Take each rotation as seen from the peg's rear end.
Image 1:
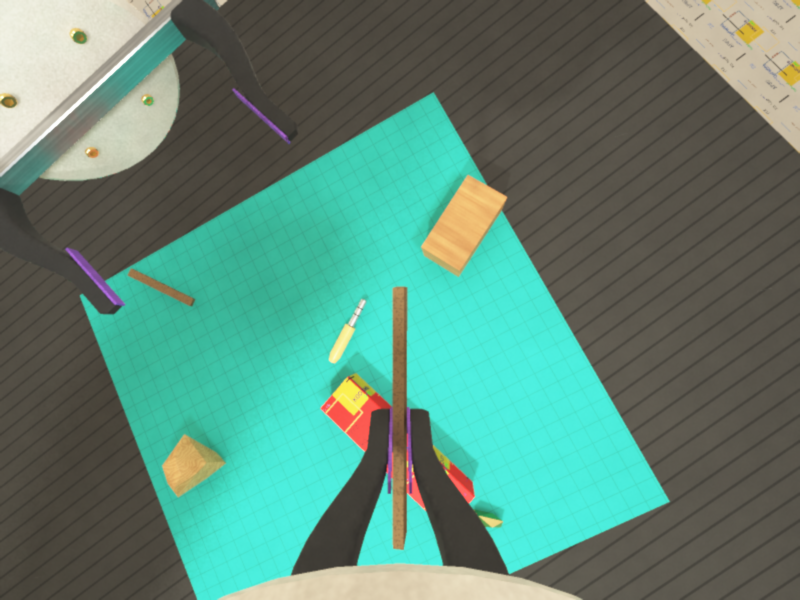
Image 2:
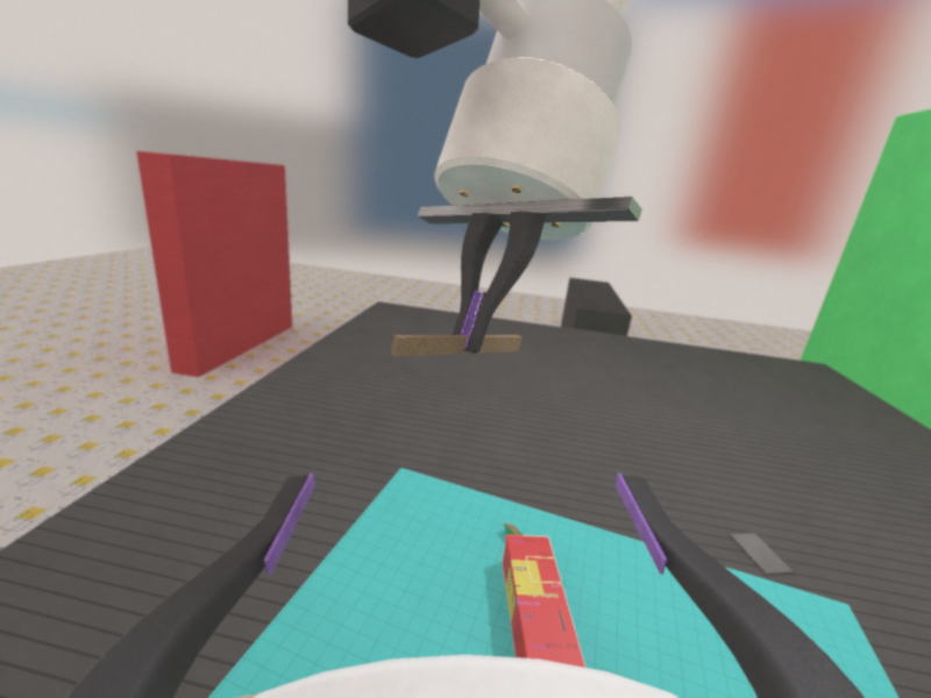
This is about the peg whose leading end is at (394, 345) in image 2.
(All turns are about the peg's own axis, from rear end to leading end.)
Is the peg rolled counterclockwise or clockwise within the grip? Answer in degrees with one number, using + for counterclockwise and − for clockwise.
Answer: 8

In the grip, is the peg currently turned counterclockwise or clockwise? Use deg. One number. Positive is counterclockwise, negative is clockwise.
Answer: 8
